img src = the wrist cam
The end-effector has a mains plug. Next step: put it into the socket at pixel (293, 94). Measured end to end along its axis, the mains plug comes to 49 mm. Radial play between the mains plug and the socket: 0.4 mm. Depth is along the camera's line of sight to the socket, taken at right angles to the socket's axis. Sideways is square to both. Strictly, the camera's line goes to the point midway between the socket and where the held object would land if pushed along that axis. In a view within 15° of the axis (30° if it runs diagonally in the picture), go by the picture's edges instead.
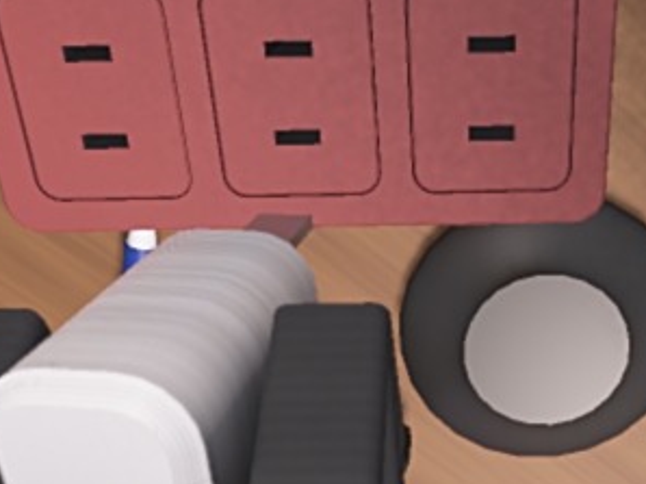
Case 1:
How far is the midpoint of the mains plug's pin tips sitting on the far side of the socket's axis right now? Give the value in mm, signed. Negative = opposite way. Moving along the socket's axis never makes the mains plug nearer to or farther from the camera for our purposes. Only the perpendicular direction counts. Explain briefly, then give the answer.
Tip at (293, 272), socket at (293, 94)
Gap along the axis ≈ 43.3 mm
Pushed straight in, it lands at (335, 171)
Its miss has a component of 42.7 px to the far side
Scale that way ≈ 6.41 px/mm
Offset = 42.7 / 6.41 = 6.7 mm
Final answer: 6.7

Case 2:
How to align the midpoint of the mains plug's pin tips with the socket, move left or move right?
Left

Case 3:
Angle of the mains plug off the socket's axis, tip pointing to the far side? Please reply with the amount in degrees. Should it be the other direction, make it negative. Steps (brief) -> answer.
If it were straight, the mains plug would be seen about 23° from end-on
It's seen about 29° from end-on
Its back end leans 29 - 23 = 6° to the far side, so its tip points to the near side
Final answer: -6

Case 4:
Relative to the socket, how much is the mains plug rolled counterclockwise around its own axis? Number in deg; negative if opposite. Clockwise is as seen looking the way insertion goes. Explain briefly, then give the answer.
Across its tip, its midline runs from (267, 271) to (318, 273)
Matched to the socket, that would run from (267, 271) to (318, 273)
So it's rolled about 0°
Final answer: 0

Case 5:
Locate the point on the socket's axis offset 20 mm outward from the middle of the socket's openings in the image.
(270, 124)

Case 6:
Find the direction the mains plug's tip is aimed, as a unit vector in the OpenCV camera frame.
[0.16, -0.53, 0.84]
